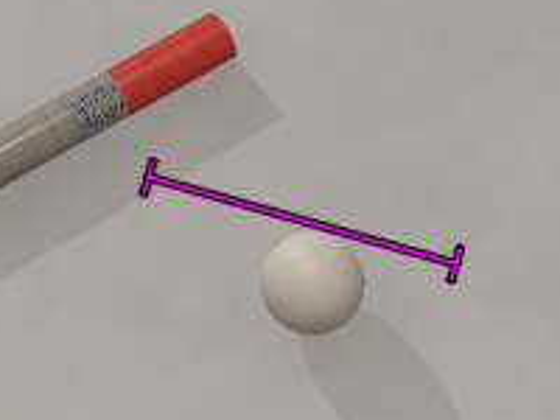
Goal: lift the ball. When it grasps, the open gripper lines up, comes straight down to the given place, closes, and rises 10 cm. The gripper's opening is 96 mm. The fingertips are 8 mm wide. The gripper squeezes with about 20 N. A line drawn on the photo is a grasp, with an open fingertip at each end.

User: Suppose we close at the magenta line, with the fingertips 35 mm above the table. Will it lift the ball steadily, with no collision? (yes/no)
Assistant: no
